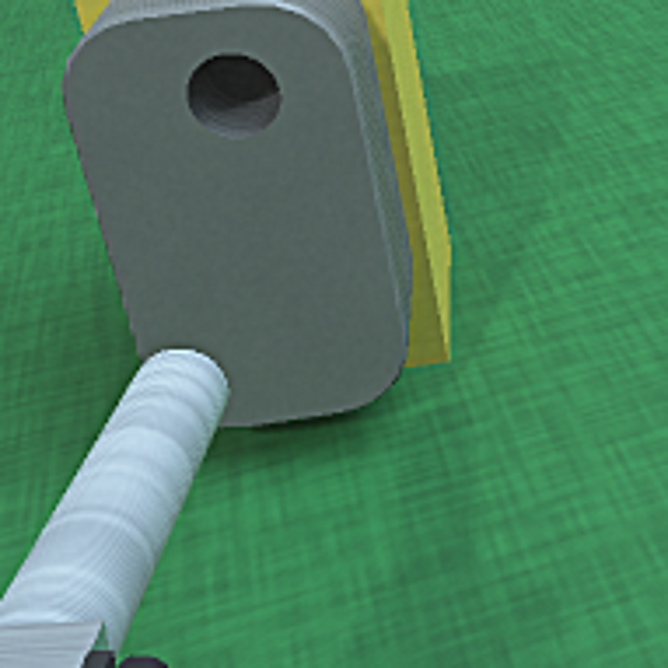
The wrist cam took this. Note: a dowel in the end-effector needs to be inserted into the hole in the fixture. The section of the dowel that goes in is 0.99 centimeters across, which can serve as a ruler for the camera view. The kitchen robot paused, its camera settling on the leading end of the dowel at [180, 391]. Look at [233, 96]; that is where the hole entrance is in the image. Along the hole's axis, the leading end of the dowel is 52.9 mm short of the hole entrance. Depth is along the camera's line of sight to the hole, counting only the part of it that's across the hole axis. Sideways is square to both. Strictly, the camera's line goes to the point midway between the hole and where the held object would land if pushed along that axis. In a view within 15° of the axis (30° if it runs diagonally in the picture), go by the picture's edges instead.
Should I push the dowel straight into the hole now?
No. Swing the dowel's tail end 5° right and 7° farther from the camera, pivoting on its tip. Shift the dowel 6.2 mm left and 10.4 mm closer to the camera. Then push it straight in.
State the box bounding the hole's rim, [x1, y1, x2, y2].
[186, 53, 280, 138]
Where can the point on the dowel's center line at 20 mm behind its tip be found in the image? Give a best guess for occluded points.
[128, 494]
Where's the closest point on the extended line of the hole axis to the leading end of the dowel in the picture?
[151, 295]
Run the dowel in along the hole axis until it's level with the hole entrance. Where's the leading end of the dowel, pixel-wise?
[253, 173]
